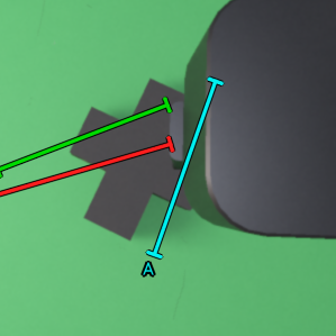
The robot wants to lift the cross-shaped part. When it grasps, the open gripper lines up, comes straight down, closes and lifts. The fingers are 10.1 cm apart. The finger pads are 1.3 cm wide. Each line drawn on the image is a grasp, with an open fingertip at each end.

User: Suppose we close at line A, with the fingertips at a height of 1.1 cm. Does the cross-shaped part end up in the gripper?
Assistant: Yes
